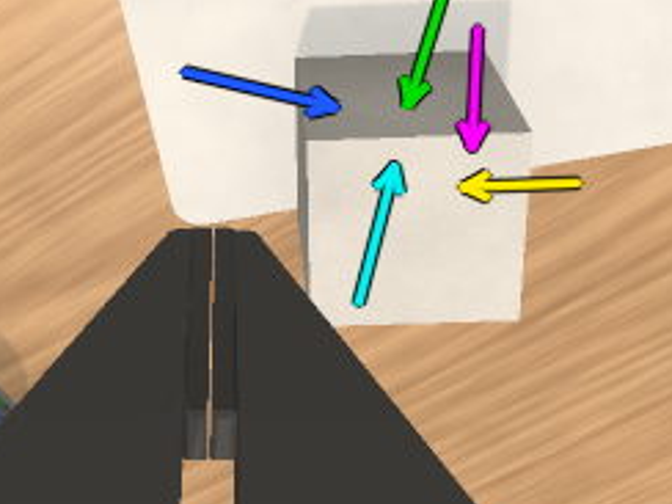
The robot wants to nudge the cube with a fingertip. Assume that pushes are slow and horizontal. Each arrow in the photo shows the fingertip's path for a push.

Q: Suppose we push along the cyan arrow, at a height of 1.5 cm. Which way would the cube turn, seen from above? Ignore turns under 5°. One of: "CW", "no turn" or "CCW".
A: no turn
